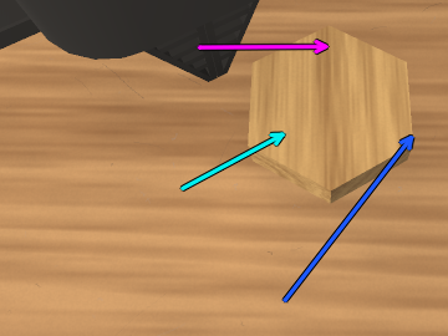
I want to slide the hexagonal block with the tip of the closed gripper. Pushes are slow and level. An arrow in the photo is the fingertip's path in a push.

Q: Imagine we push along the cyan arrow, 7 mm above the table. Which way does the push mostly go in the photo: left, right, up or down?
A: right

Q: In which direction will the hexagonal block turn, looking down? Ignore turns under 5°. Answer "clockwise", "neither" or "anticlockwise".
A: neither
